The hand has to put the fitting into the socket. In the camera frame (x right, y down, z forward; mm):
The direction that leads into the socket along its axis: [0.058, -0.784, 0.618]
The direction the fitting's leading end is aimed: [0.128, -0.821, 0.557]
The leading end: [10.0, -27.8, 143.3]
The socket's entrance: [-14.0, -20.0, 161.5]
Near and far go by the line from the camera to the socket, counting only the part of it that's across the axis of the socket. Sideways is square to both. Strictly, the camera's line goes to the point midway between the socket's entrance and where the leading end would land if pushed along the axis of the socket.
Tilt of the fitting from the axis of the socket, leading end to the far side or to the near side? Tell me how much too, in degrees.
Near side, 4°
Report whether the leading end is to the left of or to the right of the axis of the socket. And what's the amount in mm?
Right, 22.6 mm
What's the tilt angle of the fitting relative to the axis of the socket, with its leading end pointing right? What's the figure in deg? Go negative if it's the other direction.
4
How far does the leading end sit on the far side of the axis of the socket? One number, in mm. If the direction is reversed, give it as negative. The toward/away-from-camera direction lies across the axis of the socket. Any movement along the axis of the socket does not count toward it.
-21.0
